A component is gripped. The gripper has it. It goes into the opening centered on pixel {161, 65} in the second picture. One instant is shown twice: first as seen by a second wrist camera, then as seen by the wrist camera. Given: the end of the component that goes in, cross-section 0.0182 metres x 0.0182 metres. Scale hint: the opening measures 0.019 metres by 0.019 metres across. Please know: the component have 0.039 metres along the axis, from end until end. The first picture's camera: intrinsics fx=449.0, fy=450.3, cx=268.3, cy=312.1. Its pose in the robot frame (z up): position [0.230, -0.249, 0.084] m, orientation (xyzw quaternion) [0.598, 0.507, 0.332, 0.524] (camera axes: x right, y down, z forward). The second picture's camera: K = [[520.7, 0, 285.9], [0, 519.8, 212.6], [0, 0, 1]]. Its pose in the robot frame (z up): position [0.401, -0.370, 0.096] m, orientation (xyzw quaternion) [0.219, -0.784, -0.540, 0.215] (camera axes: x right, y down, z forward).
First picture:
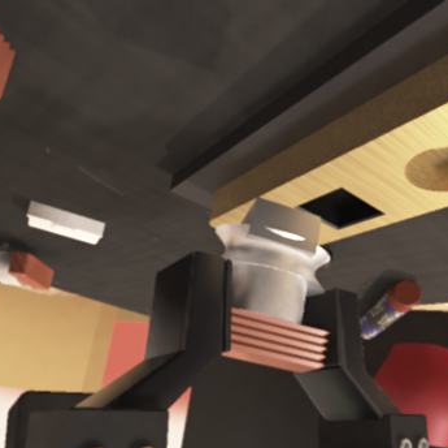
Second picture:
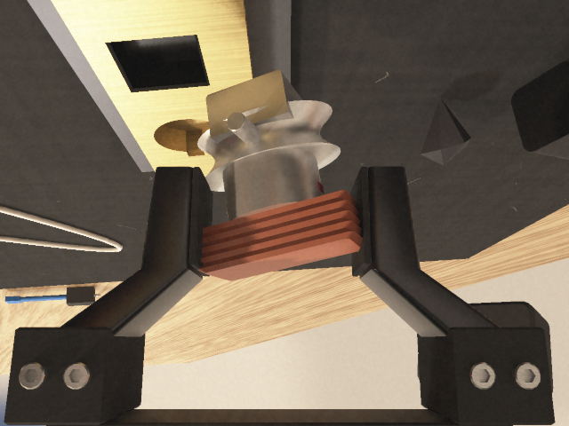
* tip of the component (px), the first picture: [278, 220]
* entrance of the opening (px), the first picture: [339, 210]
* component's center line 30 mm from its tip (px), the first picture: [259, 323]
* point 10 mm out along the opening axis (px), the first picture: [336, 240]
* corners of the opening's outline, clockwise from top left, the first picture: [296, 207], [341, 188], [383, 214], [337, 229]
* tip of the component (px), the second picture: [258, 99]
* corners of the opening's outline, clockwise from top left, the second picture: [108, 44], [194, 36], [207, 84], [133, 91]
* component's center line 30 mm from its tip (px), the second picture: [277, 220]
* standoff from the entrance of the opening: 12.1 mm
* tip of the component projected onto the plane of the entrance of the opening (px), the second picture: [254, 56]
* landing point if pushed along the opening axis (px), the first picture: [284, 181]
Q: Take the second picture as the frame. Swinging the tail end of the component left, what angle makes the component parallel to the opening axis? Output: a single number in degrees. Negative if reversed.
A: 3.1
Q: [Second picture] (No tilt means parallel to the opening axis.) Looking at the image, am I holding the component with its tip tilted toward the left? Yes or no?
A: Yes
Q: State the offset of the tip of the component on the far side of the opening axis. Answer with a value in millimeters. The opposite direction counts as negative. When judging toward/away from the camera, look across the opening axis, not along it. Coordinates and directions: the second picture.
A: -3.0
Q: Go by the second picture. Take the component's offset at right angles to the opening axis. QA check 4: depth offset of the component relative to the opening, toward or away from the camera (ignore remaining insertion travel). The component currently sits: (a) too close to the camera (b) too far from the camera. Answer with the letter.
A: a
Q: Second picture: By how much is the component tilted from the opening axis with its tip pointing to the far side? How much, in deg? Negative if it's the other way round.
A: -0.2
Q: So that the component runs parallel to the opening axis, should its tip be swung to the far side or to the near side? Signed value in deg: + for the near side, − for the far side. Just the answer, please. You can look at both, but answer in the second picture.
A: -0.2
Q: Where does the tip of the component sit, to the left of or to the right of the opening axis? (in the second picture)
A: right
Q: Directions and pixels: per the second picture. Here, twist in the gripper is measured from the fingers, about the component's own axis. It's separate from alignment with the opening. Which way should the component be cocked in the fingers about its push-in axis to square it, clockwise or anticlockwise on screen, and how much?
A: clockwise, 21.0°
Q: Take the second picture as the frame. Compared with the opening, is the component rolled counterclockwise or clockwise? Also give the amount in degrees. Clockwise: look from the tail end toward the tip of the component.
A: counterclockwise, 20.8°
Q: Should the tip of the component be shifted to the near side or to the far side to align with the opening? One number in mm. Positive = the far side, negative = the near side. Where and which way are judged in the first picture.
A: 14.2
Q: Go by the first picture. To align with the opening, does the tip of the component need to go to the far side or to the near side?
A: far side
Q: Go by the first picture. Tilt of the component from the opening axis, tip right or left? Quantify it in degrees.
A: right, 2.0°
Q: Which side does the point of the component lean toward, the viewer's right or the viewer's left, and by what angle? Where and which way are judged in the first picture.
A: The viewer's right, 2.0°
